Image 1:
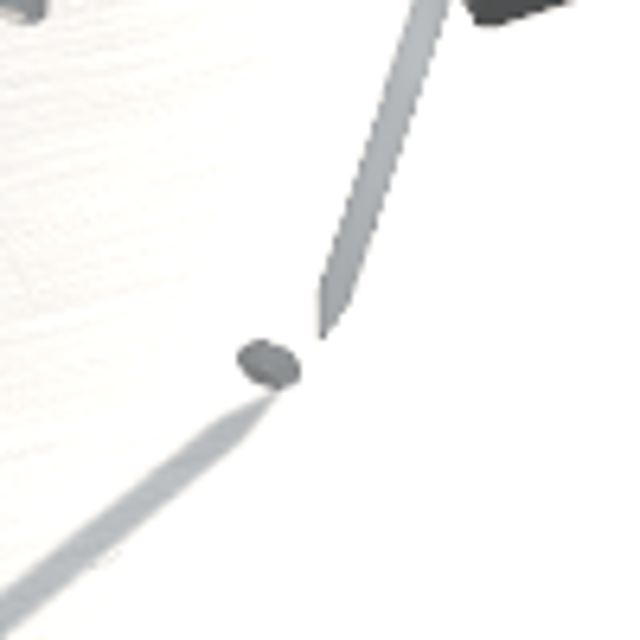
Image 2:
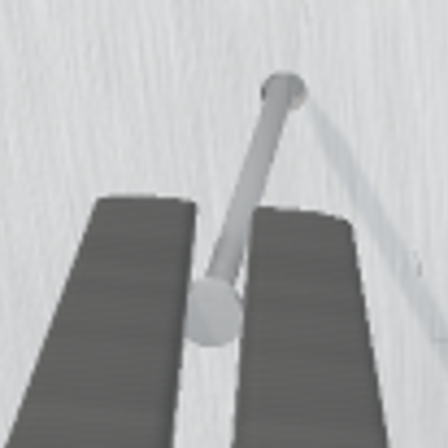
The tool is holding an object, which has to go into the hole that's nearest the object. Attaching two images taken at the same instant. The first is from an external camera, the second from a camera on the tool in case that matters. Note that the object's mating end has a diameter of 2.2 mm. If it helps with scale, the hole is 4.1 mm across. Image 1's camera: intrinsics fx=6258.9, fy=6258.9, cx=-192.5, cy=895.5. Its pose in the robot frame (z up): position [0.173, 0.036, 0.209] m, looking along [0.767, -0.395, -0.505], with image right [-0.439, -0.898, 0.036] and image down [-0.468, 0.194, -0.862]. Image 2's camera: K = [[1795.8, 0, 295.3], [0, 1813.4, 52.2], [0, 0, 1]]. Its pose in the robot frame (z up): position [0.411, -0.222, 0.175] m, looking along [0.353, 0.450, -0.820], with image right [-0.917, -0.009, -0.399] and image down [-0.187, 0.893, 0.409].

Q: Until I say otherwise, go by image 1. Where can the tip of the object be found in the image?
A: (319, 340)
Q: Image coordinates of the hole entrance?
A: (269, 364)
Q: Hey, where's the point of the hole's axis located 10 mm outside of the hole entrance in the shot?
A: (318, 250)
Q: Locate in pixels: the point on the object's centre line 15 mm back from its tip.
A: (384, 145)
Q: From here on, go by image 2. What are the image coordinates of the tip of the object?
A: (287, 73)
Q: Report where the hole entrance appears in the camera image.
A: (284, 92)
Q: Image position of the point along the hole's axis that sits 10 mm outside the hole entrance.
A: (282, 144)
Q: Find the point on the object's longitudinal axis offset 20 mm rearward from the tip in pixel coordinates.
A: (252, 180)
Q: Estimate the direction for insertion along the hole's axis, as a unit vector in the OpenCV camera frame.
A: [0.01, -0.42, 0.91]
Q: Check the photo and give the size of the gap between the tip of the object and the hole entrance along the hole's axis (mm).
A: 1.9
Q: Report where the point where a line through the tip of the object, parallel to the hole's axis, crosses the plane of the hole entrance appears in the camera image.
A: (287, 64)
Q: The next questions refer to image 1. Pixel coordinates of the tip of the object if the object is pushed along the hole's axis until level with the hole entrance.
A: (310, 361)
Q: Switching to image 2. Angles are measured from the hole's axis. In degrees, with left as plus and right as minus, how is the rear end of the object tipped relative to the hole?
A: +7°
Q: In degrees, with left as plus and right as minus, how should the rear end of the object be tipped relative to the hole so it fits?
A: -7°
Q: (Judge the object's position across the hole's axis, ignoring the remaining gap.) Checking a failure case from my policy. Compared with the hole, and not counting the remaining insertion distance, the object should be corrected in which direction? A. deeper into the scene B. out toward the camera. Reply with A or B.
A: A
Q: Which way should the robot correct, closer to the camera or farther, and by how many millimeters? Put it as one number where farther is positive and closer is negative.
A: +2.8 mm
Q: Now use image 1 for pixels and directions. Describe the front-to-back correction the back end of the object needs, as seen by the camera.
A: Leaning toward the camera
